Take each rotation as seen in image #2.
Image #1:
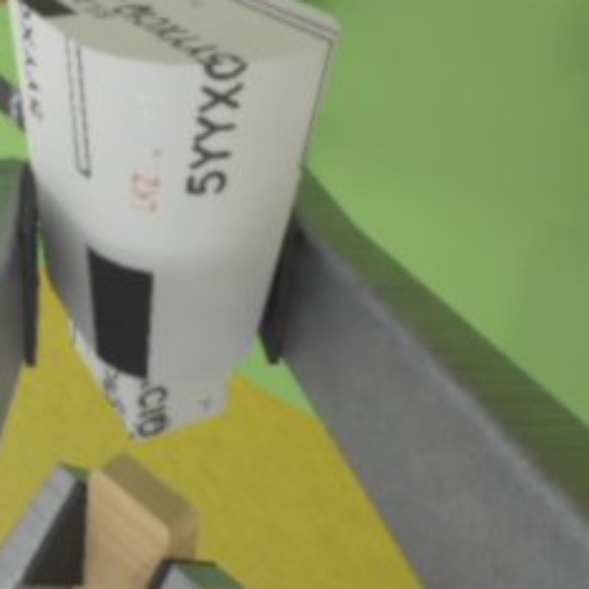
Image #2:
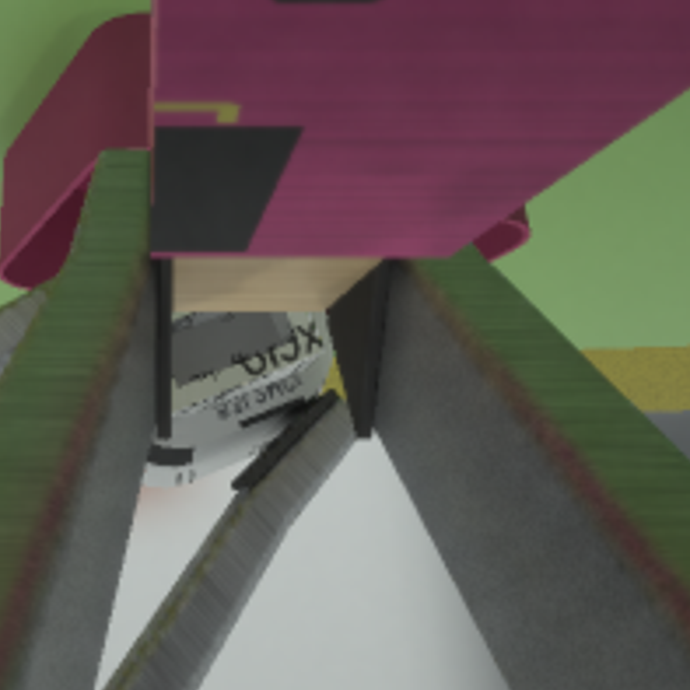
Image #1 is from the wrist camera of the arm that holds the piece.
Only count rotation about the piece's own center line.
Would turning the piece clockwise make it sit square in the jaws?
No

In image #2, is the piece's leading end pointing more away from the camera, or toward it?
Toward
